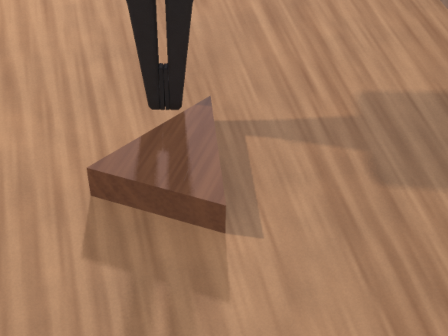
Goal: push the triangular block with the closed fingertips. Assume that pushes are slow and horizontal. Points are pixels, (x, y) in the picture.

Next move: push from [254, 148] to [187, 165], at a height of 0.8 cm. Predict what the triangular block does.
It slides along with almost no turn.
